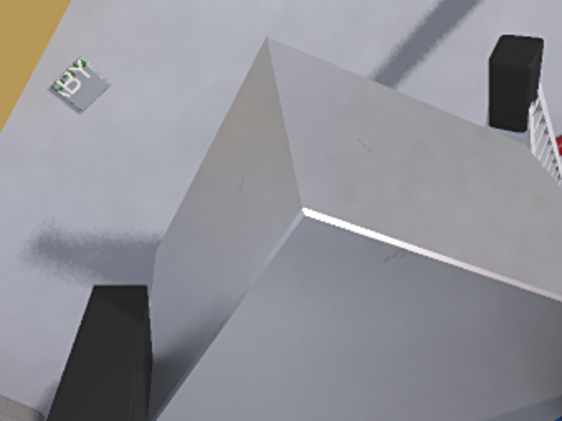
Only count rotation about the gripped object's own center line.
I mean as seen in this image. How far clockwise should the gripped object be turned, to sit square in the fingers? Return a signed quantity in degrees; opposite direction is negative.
-22
